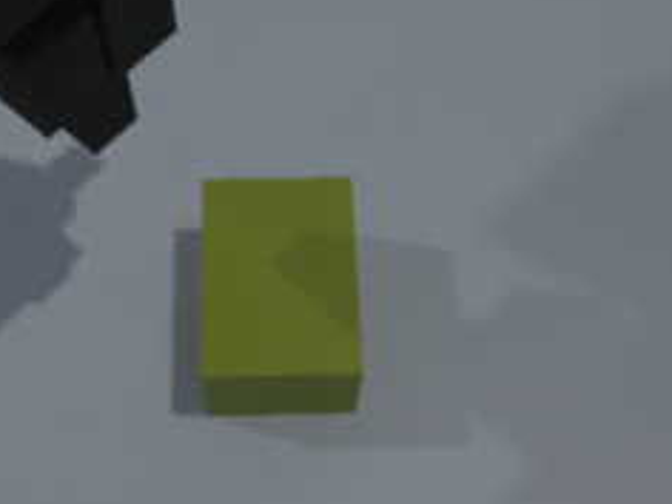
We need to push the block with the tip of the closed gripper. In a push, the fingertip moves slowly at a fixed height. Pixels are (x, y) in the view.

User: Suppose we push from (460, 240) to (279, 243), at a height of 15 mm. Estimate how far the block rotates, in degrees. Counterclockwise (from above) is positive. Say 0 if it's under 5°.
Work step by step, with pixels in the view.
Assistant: In the view, it goes mostly left.
The center of mass is at (279, 297).
The push's line passes above the center of mass.
Pushing left, above the center of mass, turns it counterclockwise.
Answer: 41
